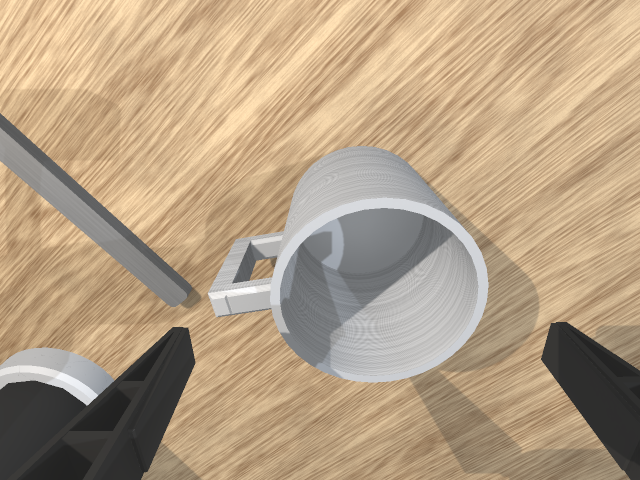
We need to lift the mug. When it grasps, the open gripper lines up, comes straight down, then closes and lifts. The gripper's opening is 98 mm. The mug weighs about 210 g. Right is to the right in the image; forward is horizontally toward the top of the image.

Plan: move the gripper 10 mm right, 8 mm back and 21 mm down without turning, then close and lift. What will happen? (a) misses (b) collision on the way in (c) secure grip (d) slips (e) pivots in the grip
a

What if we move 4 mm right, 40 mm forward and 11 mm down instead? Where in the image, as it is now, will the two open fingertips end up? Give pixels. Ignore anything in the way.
(198, 196) and (575, 188)

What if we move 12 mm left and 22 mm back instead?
(165, 399) and (487, 397)
